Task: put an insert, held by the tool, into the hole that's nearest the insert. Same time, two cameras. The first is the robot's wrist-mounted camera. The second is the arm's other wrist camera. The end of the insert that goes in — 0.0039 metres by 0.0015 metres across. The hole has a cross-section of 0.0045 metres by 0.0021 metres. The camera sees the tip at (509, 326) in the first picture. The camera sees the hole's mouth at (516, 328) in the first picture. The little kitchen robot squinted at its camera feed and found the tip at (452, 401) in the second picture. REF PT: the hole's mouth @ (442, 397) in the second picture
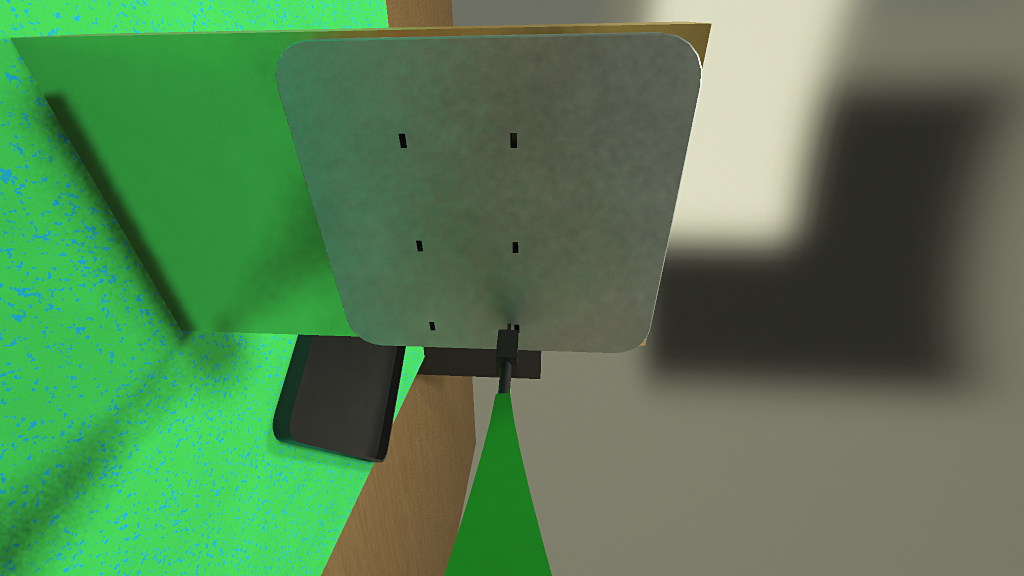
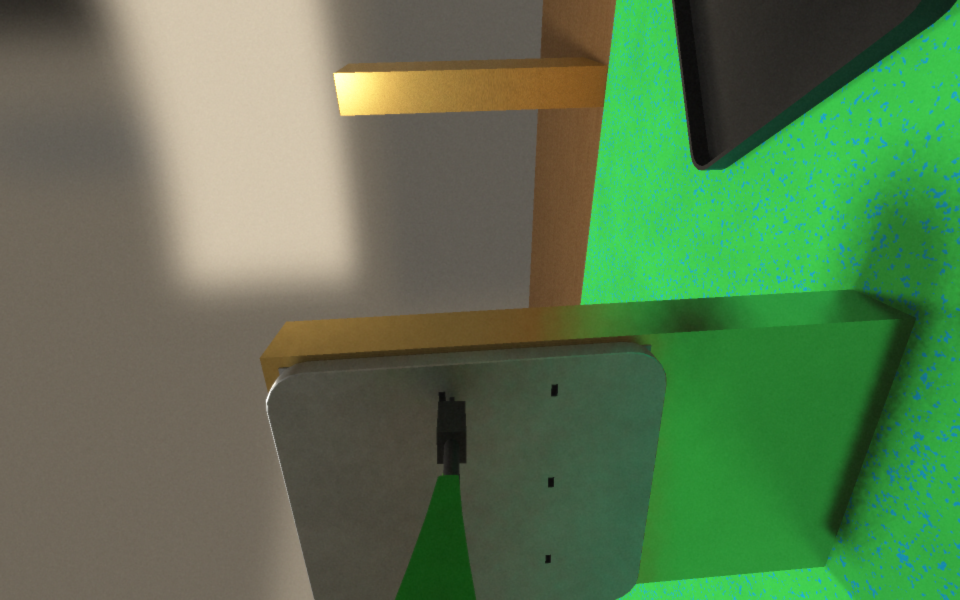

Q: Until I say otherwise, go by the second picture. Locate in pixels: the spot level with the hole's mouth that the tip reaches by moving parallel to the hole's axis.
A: (452, 401)
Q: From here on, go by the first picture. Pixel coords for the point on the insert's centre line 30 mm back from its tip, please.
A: (504, 381)
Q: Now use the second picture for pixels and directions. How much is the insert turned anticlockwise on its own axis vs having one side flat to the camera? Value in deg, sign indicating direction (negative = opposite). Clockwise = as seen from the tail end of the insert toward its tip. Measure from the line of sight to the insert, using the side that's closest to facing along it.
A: 0.9
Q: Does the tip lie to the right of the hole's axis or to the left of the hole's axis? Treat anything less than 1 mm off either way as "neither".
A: Right
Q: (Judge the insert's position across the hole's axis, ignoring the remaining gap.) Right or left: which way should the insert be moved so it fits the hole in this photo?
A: left
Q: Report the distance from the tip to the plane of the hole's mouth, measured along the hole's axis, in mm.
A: 0.2 mm
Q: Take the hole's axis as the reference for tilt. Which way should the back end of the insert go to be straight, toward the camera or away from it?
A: Away from the camera, by 2.5°.
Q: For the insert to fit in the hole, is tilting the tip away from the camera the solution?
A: No
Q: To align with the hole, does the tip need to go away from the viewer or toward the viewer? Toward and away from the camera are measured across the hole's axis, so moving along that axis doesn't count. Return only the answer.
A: Toward
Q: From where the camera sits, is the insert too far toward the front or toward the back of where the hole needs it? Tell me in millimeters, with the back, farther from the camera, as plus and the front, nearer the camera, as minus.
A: +1.3 mm
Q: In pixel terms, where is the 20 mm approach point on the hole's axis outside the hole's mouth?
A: (442, 439)
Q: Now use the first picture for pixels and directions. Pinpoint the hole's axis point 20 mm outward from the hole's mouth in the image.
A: (513, 361)
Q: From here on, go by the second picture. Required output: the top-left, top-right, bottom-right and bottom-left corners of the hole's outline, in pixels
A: (438, 392), (445, 391), (445, 403), (439, 404)
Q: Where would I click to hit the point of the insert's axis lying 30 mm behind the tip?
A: (451, 464)
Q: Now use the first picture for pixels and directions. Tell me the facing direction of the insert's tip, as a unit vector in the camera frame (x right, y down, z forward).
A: [0.05, -0.59, 0.81]
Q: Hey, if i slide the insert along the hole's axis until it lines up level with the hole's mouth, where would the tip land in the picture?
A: (509, 325)
